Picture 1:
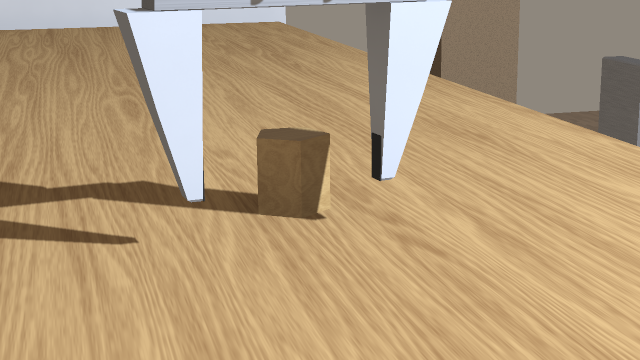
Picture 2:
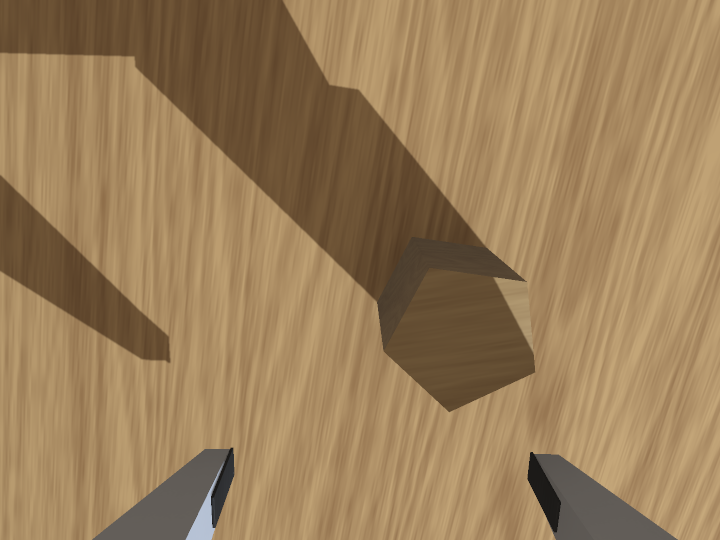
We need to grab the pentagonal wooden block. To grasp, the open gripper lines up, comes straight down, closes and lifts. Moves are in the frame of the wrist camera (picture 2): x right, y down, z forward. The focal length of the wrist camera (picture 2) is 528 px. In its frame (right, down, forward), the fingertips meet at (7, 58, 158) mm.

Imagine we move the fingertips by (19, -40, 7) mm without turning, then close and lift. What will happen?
It's held firmly, and lifts cleanly.

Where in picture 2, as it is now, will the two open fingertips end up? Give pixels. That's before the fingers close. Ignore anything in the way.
(299, 325) and (580, 330)

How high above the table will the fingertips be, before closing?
7 mm

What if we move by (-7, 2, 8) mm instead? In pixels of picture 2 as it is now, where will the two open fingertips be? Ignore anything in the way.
(217, 458) and (497, 462)

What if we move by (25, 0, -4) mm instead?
(316, 466) and (618, 470)

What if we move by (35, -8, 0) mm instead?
(352, 433) and (645, 438)
